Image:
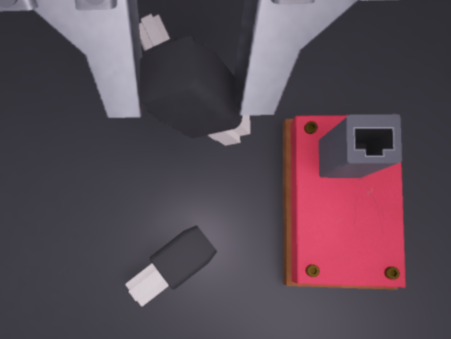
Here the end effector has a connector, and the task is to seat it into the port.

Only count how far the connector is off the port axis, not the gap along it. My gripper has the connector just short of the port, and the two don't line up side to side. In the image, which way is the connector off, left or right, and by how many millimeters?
Left, 47.3 mm
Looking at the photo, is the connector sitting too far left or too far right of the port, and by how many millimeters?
Too far left, 47.3 mm
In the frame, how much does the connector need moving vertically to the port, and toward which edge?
2.8 mm, toward the bottom edge
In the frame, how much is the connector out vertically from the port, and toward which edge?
2.8 mm, toward the top edge
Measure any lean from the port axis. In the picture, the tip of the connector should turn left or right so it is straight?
left
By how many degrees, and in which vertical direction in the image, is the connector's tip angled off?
2° up
